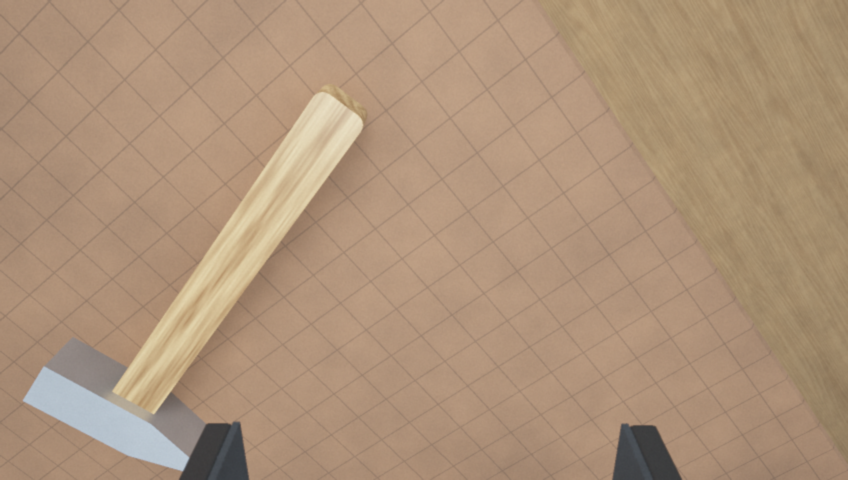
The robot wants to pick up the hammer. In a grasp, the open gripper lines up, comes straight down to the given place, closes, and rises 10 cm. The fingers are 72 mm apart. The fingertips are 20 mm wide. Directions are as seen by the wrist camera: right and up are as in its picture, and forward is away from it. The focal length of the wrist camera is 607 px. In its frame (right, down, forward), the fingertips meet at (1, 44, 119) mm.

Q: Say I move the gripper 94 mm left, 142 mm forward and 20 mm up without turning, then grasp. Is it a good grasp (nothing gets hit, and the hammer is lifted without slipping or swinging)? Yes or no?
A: Yes
